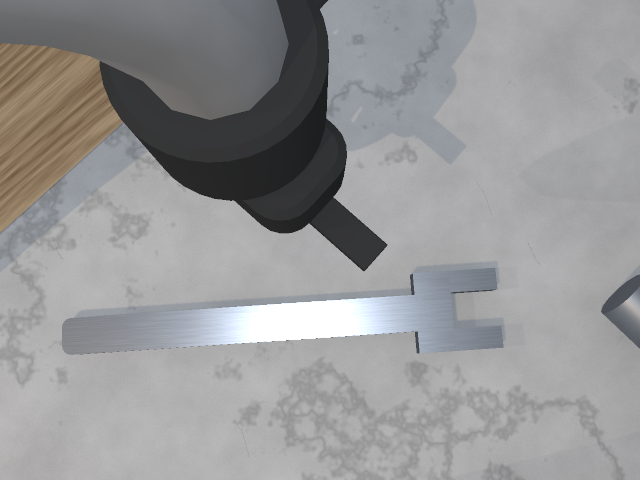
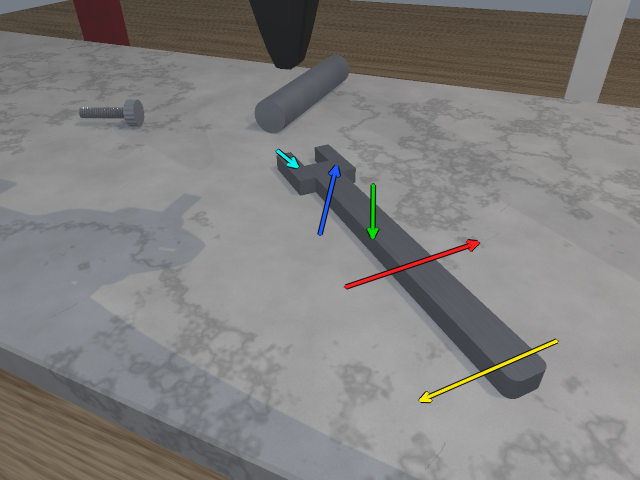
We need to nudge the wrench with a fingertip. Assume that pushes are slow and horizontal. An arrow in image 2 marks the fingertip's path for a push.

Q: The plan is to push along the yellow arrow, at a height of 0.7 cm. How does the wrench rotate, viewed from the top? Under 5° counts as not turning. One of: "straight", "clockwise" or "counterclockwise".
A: clockwise
